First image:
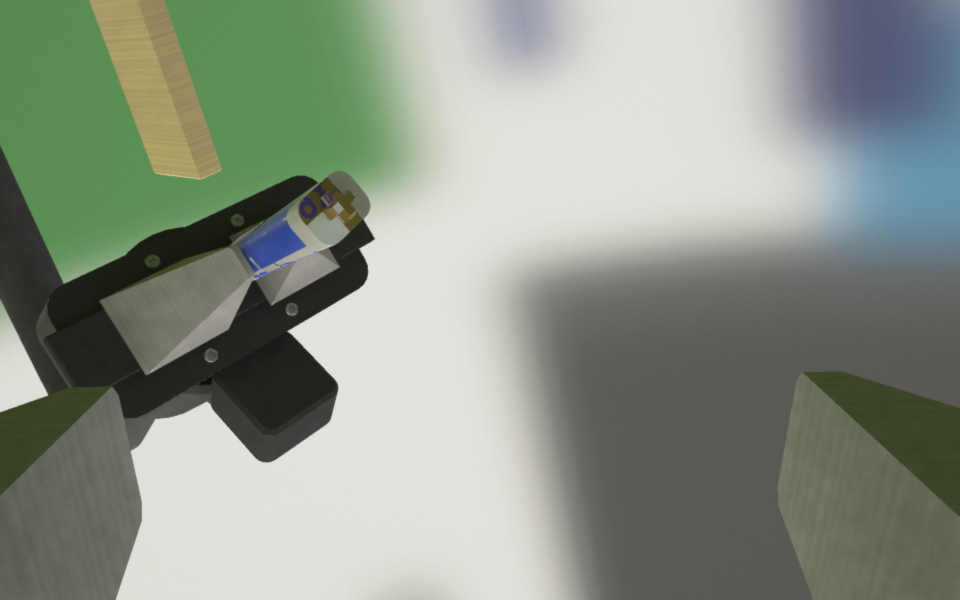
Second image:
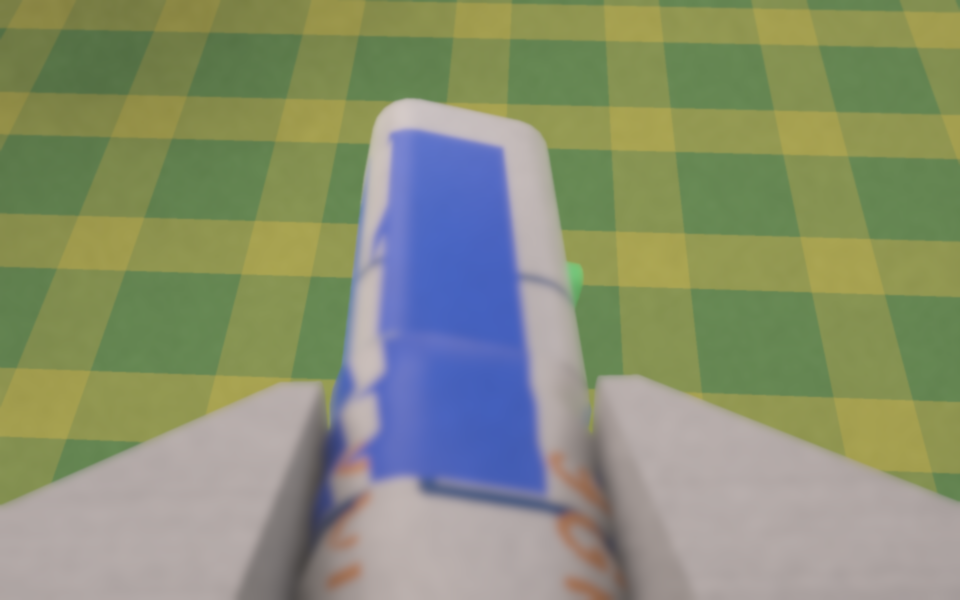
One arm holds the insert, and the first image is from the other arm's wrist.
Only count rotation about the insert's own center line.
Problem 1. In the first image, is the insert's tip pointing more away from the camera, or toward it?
Toward
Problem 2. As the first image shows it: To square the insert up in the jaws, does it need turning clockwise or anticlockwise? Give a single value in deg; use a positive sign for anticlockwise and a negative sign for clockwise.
-13
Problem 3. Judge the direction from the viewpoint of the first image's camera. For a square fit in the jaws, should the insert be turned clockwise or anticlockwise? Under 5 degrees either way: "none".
Clockwise
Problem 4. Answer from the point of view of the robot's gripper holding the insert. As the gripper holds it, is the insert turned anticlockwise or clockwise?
Clockwise
